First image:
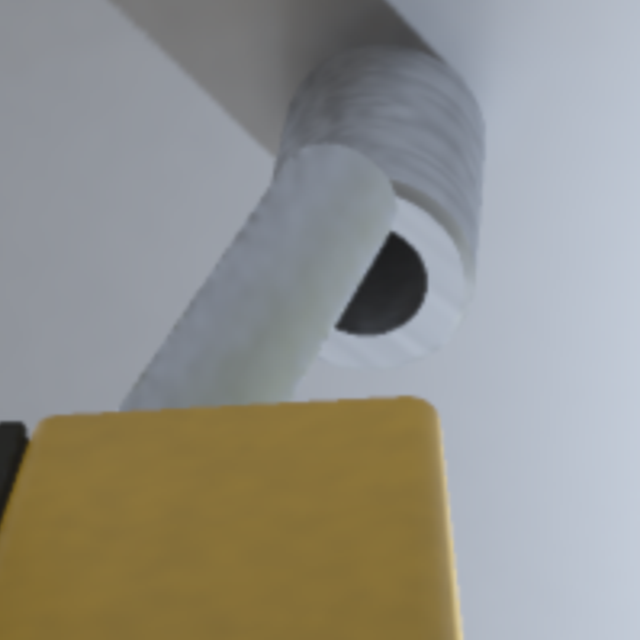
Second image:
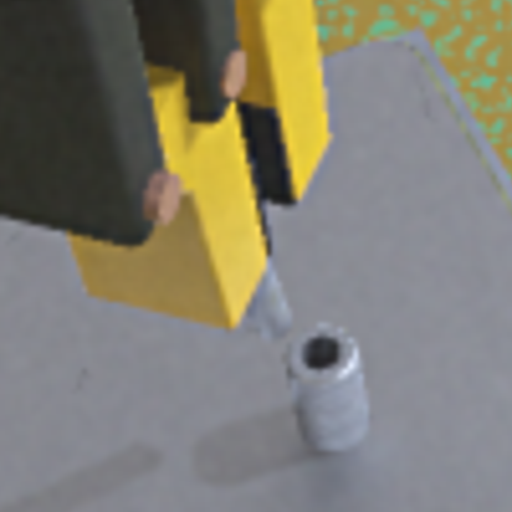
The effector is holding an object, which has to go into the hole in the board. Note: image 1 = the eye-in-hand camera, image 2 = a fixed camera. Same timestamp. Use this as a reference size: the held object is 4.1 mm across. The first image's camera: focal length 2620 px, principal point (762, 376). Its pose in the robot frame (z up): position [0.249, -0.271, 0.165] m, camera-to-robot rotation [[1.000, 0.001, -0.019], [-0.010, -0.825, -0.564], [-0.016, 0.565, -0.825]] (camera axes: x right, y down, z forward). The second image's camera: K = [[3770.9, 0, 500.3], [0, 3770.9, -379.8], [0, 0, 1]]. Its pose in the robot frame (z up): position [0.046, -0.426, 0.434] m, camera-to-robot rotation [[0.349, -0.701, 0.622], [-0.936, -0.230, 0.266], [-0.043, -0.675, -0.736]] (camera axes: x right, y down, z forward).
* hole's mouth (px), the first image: (364, 280)
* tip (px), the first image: (337, 198)
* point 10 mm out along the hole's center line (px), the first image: (341, 427)
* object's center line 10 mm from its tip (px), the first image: (233, 362)
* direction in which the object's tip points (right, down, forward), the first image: [0.17, -0.54, 0.82]
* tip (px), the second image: (272, 322)
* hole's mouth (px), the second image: (320, 353)
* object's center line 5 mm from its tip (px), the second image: (265, 303)
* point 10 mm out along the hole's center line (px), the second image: (309, 294)
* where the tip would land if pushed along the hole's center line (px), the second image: (277, 343)
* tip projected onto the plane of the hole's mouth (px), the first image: (345, 151)
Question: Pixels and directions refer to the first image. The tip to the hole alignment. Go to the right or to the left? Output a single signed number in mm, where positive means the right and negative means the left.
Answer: 1
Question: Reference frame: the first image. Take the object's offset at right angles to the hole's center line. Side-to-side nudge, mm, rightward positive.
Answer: 1 mm
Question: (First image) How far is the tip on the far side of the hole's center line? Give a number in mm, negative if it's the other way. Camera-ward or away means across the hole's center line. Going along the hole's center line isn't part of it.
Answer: -5
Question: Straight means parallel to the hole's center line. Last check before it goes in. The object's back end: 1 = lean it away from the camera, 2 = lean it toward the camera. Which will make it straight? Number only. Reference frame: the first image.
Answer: 2
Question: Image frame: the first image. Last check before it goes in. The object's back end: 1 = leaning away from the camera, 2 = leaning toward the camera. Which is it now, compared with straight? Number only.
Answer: 1
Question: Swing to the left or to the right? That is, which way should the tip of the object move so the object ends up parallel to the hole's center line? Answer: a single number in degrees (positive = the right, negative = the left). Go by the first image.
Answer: -12
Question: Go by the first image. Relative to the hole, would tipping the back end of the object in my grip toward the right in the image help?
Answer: Yes
